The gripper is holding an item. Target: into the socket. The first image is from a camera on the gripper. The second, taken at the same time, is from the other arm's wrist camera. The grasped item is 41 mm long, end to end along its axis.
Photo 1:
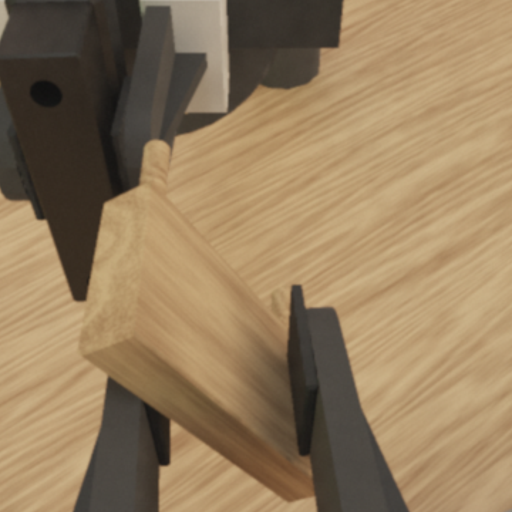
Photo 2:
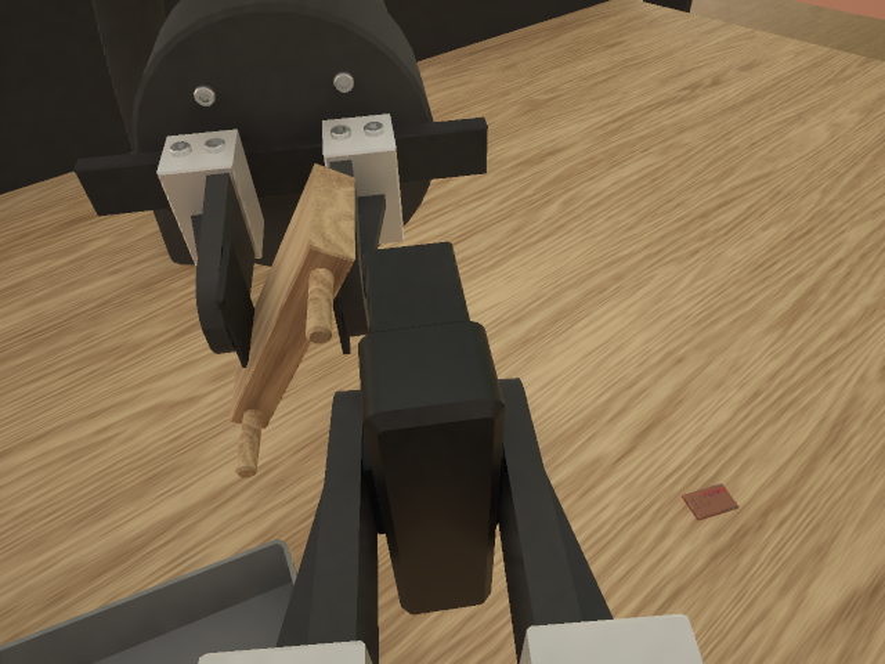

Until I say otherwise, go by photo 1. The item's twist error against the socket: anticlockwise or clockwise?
The twist error is anticlockwise.
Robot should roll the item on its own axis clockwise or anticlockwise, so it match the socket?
clockwise
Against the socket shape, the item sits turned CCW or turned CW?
CCW
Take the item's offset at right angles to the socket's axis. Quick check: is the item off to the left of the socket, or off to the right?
It's off to the right.
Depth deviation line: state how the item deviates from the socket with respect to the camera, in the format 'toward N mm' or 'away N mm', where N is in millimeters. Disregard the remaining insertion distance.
away 3.7 mm
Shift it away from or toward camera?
Toward
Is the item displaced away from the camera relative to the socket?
Yes
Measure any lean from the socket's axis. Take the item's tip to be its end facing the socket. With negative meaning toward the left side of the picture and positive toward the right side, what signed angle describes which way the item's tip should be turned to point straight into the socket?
-2.0°
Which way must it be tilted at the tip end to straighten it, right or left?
left
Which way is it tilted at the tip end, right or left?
right
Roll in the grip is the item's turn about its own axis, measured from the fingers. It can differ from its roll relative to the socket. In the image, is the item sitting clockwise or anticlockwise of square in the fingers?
anticlockwise
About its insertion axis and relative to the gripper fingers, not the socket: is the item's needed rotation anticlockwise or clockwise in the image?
clockwise
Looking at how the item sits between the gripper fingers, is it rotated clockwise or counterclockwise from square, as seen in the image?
Counterclockwise
